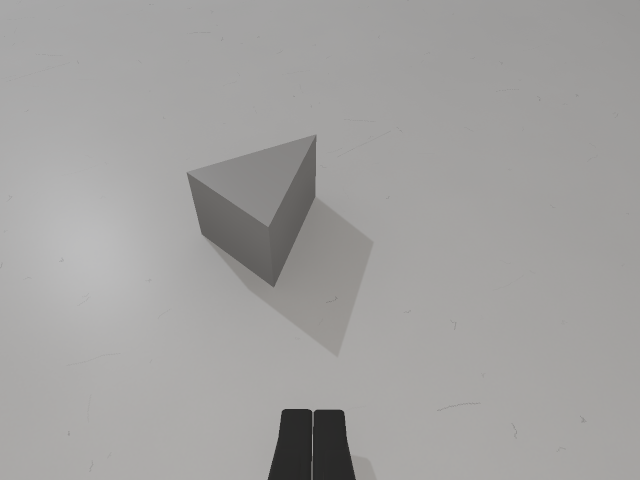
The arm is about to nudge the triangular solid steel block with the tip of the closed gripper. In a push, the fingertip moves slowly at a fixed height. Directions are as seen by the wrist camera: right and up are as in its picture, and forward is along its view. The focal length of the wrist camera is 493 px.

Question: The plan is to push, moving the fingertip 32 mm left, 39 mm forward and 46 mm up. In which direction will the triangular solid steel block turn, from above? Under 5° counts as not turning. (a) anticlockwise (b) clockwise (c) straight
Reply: b

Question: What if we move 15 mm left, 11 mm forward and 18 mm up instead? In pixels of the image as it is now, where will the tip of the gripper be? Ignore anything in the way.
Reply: (256, 341)

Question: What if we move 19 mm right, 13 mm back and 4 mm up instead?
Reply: (402, 433)
